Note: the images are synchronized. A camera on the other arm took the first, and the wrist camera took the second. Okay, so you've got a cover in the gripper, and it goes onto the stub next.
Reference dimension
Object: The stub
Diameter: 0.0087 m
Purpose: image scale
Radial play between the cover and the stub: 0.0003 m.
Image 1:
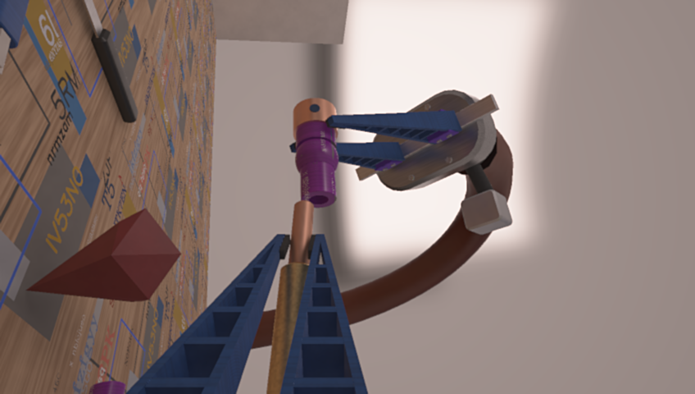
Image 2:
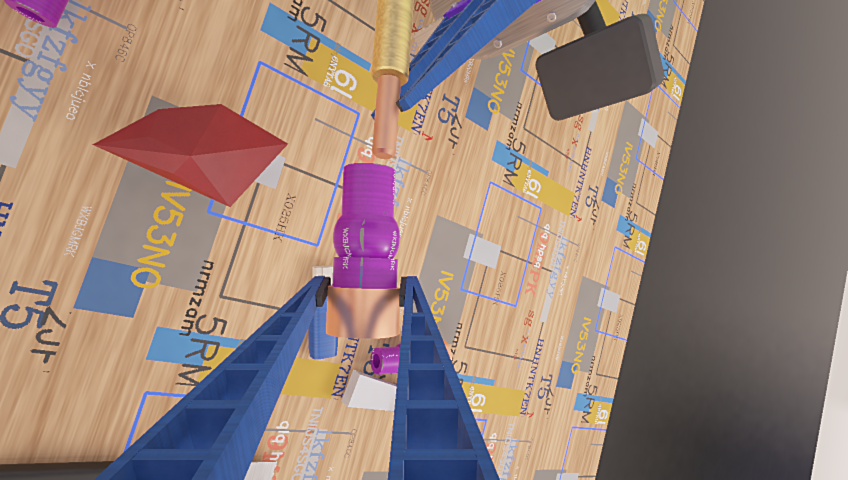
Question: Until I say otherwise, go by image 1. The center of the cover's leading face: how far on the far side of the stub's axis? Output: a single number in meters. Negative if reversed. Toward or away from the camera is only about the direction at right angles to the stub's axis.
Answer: 0.0090

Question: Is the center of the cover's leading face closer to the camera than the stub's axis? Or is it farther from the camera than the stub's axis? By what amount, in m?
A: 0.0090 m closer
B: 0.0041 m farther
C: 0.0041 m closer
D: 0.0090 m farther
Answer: D

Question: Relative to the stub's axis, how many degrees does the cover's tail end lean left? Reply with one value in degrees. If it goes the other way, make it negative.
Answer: 5

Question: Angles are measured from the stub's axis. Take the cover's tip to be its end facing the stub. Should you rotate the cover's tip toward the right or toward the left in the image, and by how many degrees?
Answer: Toward the left, 5°

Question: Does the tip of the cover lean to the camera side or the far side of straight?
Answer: It leans to the far side, by 6°.

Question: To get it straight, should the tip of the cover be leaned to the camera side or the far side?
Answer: Lean it 6° to the camera side.
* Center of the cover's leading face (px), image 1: (318, 199)
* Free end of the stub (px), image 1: (304, 204)
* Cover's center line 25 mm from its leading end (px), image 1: (316, 156)
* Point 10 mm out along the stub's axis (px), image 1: (305, 185)
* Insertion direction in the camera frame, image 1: [0.00, 0.82, -0.58]
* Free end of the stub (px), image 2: (383, 156)
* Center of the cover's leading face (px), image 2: (369, 168)
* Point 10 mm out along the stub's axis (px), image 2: (381, 182)
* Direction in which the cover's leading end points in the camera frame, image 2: [0.03, -1.00, 0.06]
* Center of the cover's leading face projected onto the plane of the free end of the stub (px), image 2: (371, 143)
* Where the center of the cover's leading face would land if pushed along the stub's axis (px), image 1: (317, 216)
